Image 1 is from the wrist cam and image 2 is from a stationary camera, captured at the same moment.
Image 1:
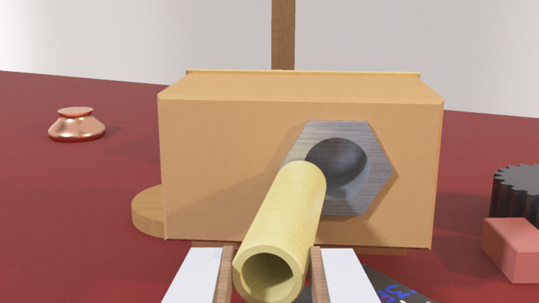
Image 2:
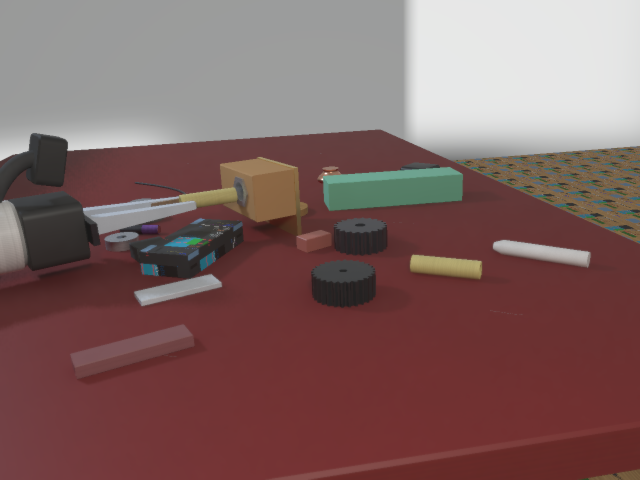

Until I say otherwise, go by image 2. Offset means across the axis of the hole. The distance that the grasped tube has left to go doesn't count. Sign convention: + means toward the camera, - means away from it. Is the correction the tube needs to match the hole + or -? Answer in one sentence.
The correction is +.
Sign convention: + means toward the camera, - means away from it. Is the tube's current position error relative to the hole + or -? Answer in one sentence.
The error is -.
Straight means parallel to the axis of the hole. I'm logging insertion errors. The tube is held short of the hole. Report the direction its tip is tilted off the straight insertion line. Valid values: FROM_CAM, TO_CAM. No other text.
TO_CAM
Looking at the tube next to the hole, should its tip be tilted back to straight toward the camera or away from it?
Its tip should be tilted back away from the camera.
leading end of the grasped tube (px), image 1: (300, 185)
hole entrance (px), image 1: (336, 169)
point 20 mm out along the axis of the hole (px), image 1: (339, 192)
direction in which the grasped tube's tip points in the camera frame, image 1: [0.17, -0.27, 0.95]
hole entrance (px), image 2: (239, 191)
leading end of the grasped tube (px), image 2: (235, 194)
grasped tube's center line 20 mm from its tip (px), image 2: (216, 197)
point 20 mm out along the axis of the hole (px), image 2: (221, 194)
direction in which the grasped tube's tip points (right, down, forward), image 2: [0.90, -0.17, 0.40]
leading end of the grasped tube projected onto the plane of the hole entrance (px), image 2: (235, 194)
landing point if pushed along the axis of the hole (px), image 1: (300, 184)
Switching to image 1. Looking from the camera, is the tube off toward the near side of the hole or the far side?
Far side
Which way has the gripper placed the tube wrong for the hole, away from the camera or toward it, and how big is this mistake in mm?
Away from the camera, 4.2 mm.
